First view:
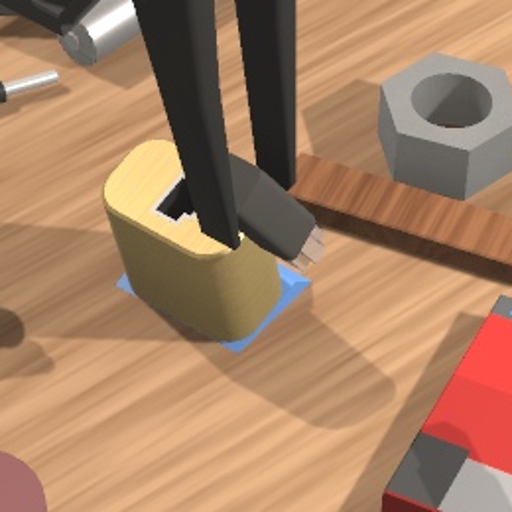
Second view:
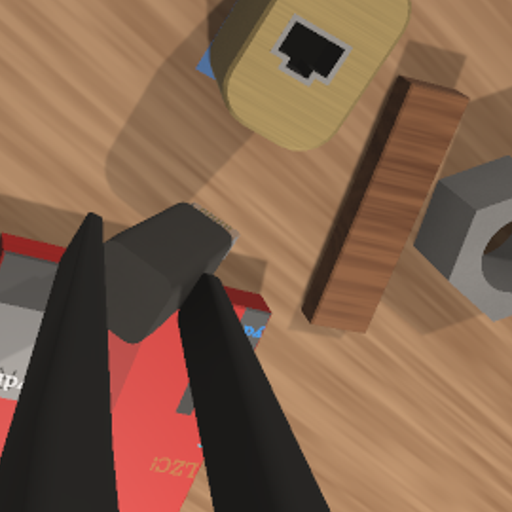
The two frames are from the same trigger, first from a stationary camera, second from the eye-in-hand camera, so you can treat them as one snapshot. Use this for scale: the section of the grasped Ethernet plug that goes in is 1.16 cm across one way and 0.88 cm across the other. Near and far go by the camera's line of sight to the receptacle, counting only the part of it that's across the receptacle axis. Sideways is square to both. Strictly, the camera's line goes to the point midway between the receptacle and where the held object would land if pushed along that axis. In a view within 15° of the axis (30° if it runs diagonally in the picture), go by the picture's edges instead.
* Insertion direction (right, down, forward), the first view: [0.06, 0.47, 0.88]
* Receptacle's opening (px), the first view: (179, 199)
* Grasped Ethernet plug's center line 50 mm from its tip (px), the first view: (238, 191)
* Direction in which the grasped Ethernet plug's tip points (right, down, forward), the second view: [0.36, -0.04, 0.93]

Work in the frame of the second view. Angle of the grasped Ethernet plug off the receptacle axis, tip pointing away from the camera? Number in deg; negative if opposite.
18

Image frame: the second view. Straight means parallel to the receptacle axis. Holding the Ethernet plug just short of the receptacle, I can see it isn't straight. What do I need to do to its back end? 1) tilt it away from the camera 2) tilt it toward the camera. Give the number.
1
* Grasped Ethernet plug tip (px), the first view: (305, 247)
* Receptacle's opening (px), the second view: (311, 49)
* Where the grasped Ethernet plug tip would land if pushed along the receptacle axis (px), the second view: (206, 213)
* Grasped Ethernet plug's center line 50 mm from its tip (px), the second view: (135, 282)

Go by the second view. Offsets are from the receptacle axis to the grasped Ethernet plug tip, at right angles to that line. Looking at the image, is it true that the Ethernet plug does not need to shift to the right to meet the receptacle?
No

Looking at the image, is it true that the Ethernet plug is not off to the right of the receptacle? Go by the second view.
Yes

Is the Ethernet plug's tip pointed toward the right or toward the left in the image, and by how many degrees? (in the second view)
Toward the right, 11°

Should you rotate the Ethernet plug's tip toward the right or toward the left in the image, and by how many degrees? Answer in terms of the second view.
Toward the left, 11°
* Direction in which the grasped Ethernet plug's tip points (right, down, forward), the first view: [0.26, 0.18, 0.95]
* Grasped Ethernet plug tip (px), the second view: (210, 230)
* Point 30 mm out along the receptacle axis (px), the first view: (161, 132)

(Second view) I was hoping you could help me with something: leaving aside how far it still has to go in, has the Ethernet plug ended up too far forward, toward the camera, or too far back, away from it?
back

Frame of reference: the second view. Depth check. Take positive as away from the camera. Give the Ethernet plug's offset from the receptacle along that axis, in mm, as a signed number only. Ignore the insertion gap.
+24
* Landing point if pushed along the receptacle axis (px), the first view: (309, 268)
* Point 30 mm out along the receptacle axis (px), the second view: (342, 77)

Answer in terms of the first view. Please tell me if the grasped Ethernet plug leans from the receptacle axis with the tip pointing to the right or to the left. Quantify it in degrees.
Right, 16°
